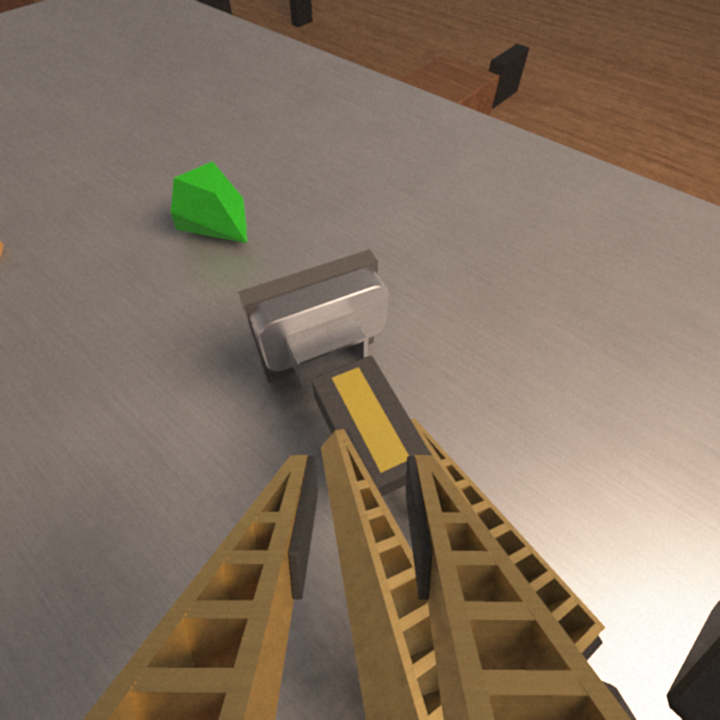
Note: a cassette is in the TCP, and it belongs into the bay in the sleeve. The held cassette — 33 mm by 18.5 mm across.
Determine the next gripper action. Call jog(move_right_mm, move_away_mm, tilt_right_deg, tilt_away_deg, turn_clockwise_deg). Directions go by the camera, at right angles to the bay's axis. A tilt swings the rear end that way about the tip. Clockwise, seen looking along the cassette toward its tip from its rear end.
jog(-0.2, 0.2, 0, 0, 0)

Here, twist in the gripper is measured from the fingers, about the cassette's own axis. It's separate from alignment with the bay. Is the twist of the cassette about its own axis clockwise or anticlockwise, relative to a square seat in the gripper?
anticlockwise
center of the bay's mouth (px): (334, 362)
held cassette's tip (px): (341, 374)
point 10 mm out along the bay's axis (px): (342, 377)
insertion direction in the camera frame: [-0.43, -0.75, 0.51]
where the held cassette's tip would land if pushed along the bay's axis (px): (335, 362)
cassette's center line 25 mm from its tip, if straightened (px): (362, 414)
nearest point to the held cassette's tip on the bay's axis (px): (341, 375)
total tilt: 0°
